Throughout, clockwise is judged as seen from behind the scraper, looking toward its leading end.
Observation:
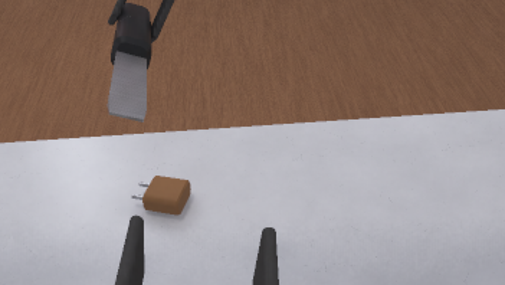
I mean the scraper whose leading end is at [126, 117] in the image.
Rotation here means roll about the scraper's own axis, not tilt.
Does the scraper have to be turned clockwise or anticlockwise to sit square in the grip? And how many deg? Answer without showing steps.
Anticlockwise, 14°

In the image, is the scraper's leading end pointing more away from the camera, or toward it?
Toward

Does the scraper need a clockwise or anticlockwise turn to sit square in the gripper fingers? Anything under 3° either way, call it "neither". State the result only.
Anticlockwise
